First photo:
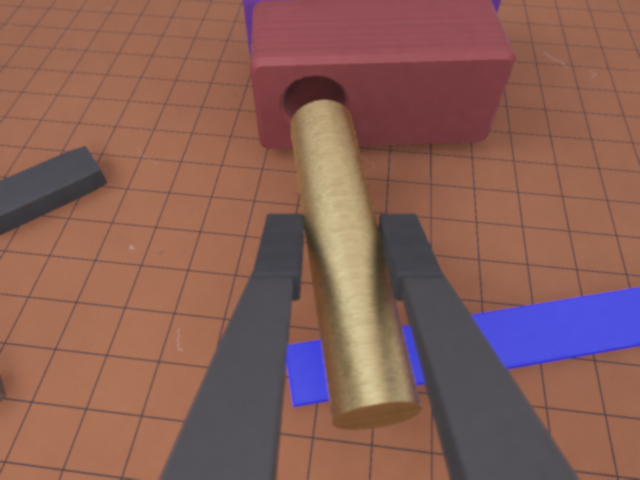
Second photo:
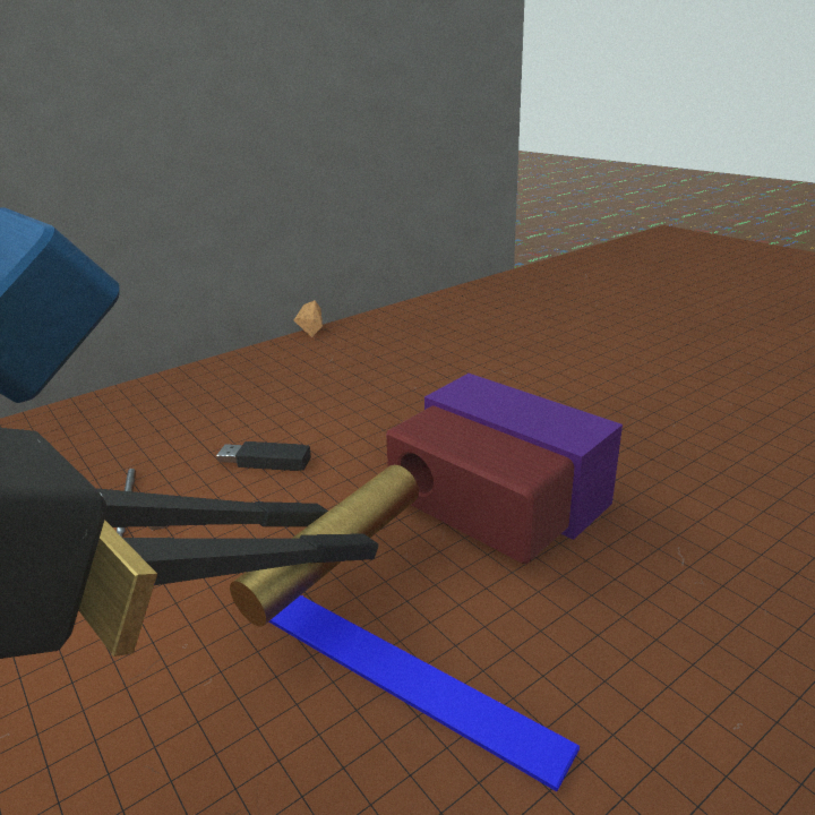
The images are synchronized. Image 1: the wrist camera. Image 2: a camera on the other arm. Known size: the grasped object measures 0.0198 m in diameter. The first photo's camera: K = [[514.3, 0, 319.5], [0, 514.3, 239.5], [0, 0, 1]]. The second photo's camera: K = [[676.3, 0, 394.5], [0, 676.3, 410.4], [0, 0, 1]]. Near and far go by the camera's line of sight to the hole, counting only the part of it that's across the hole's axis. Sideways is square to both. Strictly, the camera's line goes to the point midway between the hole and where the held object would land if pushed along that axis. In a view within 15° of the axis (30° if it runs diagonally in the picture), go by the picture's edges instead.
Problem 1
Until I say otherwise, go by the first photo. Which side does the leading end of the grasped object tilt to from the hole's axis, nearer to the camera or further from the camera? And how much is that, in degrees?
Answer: nearer, 1 degree

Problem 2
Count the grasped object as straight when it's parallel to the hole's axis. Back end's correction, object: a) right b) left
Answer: b

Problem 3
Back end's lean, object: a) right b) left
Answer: a

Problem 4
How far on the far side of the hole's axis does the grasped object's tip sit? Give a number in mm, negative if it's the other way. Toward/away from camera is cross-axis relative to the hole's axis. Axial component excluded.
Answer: -1.1

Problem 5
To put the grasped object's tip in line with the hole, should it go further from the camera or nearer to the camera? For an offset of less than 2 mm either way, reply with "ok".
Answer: ok
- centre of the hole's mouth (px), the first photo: (314, 104)
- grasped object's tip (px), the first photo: (321, 124)
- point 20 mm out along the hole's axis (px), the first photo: (316, 147)
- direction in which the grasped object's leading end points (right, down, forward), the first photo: [-0.13, -0.82, 0.56]
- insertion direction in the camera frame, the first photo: [-0.05, -0.81, 0.58]
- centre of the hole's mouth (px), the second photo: (415, 474)
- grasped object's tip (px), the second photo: (401, 484)
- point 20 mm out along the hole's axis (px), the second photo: (385, 493)
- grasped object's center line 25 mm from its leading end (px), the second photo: (365, 511)
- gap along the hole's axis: 11.1 mm
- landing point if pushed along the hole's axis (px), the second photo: (417, 473)
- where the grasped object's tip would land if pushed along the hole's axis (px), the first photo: (319, 101)

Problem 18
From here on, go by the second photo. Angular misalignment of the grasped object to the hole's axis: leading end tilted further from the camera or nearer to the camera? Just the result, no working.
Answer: further

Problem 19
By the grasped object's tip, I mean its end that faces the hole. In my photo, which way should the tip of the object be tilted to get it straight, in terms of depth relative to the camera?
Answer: Toward the camera
